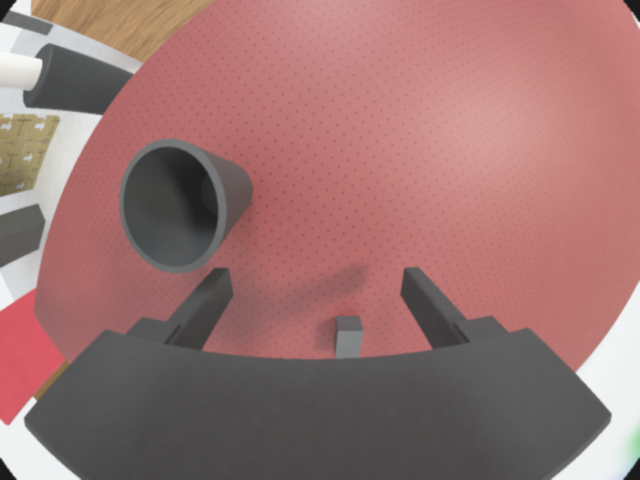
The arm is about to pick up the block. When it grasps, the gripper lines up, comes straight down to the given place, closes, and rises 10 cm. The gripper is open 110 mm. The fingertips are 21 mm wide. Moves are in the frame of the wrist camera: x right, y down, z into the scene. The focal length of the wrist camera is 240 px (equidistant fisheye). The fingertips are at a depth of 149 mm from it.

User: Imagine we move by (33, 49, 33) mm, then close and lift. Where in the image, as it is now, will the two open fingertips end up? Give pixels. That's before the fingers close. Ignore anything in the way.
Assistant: (289, 335) and (420, 329)

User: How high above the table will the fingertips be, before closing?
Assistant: 15 mm

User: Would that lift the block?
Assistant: Yes
